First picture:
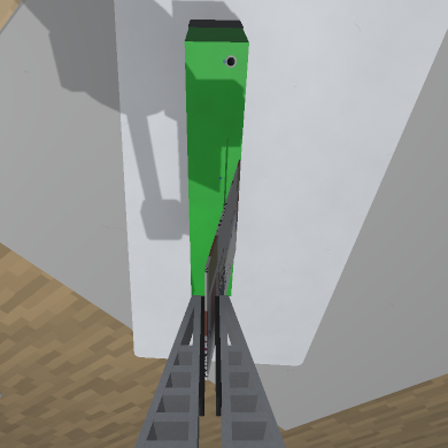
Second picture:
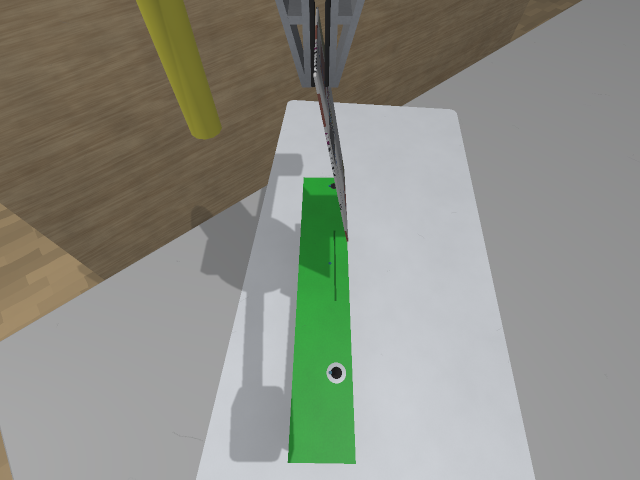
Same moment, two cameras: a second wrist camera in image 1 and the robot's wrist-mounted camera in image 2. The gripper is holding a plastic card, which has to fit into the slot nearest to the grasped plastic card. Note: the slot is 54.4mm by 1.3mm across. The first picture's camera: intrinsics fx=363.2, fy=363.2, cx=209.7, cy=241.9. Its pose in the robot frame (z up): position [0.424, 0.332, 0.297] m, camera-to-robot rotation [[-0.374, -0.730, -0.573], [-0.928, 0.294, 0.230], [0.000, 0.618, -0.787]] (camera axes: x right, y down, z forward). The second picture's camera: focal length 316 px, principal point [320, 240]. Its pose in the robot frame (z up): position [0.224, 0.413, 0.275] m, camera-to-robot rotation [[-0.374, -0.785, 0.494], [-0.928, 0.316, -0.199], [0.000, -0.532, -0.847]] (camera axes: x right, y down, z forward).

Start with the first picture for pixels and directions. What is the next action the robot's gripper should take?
Swing the plastic card's back end 10.0° right and 4.9° away from the camera, pivoting on its tip. Move the plastic card 5.2 mm left and 9.9 mm away from the camera. Then slide it straight in.
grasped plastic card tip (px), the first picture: [237, 208]
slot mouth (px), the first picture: [225, 178]
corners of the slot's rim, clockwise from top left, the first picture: [226, 139], [228, 139], [225, 211], [223, 211]
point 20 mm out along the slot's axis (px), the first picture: [226, 193]
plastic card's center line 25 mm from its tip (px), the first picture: [230, 233]
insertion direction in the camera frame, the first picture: [0.00, -0.62, 0.79]
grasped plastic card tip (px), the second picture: [345, 202]
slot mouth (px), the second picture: [334, 263]
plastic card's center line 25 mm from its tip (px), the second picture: [339, 169]
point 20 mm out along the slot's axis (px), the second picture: [336, 248]
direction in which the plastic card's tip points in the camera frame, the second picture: [0.18, 0.58, 0.80]
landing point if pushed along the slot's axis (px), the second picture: [340, 250]
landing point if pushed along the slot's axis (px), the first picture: [232, 163]

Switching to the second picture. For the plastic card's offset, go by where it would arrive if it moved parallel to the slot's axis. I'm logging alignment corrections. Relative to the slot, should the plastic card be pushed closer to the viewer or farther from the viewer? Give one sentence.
It should be pushed closer to the viewer.
